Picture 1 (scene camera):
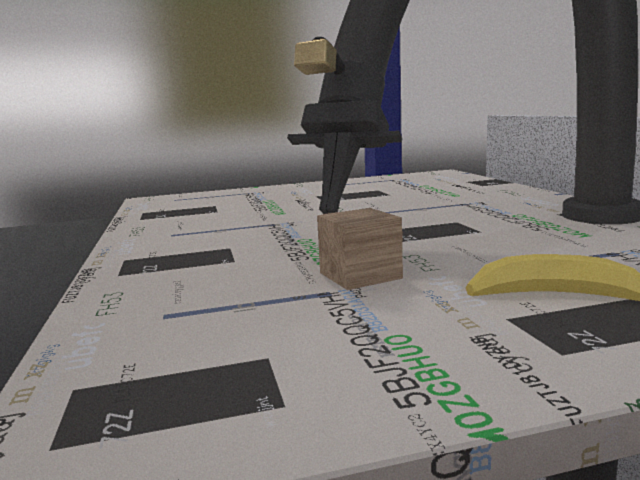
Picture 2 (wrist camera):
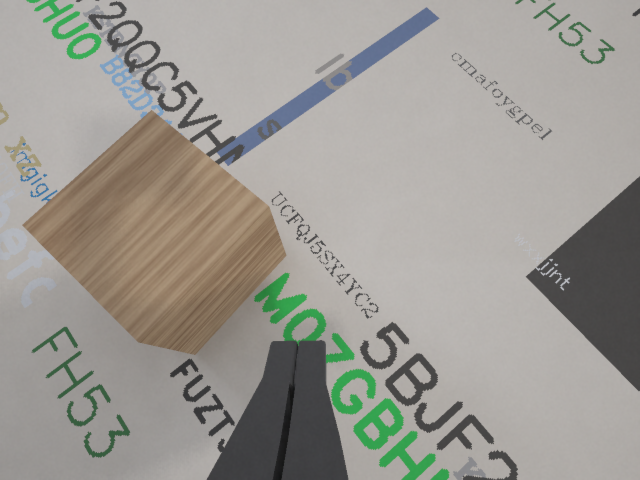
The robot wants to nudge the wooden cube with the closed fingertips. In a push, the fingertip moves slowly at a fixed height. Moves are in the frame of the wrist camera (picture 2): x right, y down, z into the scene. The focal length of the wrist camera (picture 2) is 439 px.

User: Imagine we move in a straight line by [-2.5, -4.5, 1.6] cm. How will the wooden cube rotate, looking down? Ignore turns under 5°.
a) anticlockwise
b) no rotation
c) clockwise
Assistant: a
